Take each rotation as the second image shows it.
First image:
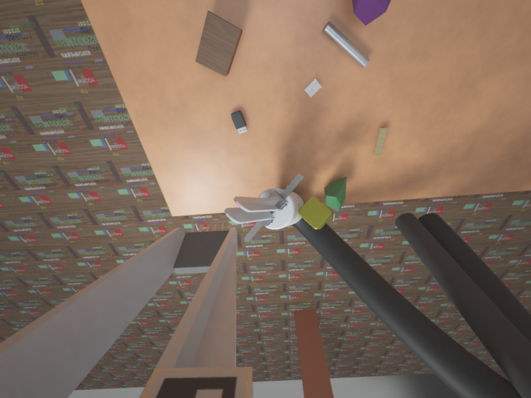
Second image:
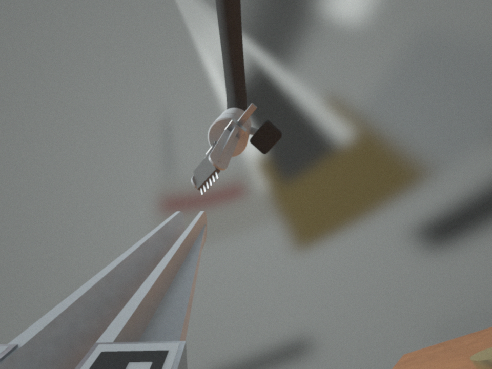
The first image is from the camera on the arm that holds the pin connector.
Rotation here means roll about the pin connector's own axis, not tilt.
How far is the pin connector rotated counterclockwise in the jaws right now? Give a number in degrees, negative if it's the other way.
-3.3
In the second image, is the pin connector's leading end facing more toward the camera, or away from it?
toward
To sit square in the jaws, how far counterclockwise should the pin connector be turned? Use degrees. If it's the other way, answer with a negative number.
3.3
